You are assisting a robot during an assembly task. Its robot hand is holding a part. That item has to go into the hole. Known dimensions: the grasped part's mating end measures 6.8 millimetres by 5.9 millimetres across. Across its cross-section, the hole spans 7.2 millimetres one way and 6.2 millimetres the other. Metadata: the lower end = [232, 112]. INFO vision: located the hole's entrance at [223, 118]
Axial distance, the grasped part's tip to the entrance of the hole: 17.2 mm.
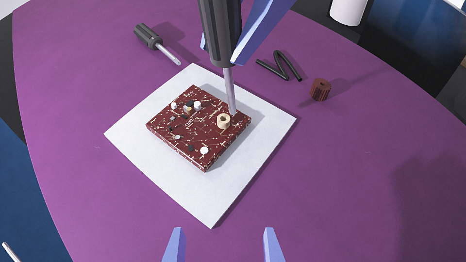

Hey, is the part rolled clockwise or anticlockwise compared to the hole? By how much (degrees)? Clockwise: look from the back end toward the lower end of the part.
Unclear from this view: somewhere between 18° clockwise and 25° anticlockwise. I'd look again from closer, or from another side.
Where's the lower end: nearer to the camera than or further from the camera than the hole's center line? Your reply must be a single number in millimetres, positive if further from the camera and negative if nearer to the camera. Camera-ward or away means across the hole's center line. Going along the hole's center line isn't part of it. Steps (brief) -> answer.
Lower end at [232, 112], hole at [223, 118]
Gap along the axis ≈ 17.2 mm
Pushed straight in, it lands at [232, 123]
Its miss has a component of 5.3 px nearer to the camera
Scale that way ≈ 0.8 px/mm
Offset = 5.3 / 0.8 = 6.6 mm
Final answer: -6.6
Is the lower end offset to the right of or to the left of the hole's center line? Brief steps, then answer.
Lower end at [232, 112], hole at [223, 118]
Gap along the axis ≈ 17.2 mm
Pushed straight in, it lands at [232, 123]
Its miss has a component of 8.8 px to the right
Scale that way ≈ 1.02 px/mm
Offset = 8.8 / 1.02 = 8.6 mm
Final answer: Right
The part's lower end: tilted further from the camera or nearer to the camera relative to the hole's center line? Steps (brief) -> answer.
Lower end at [232, 112]
50 mm back along its center line: [228, 73]
If it were straight, that would be at [234, 70]
The difference has a component of 2.9 px nearer to the camera
At about 0.84 px/mm, that's 2.9 / 0.84 = 3.5 mm
Its back end leans asin(3.5 / 50) = 4° that way, so its lower end points further from the camera
Final answer: Further
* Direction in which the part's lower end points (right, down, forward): [0.06, 0.53, 0.85]
